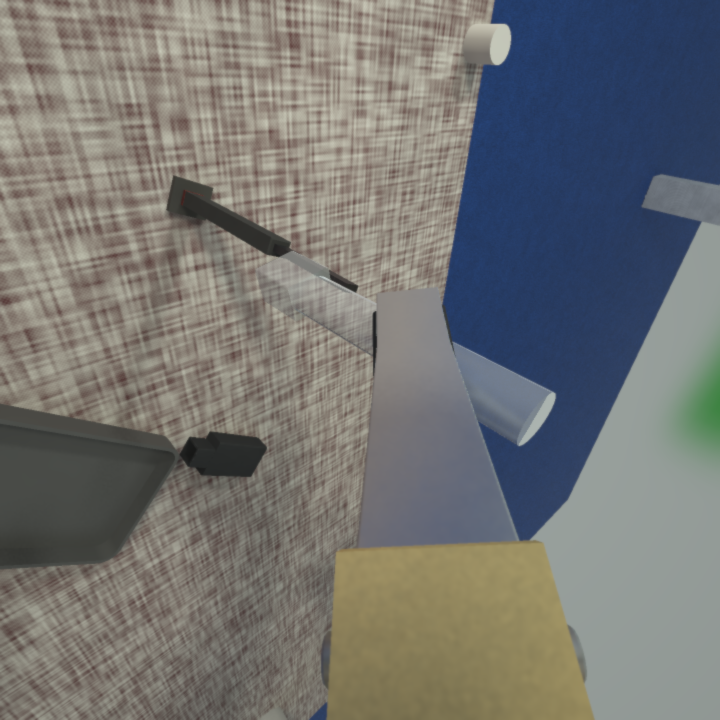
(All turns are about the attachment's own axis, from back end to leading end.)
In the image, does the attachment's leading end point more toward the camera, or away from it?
away
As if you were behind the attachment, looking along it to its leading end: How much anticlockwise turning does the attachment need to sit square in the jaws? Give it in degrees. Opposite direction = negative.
2.6
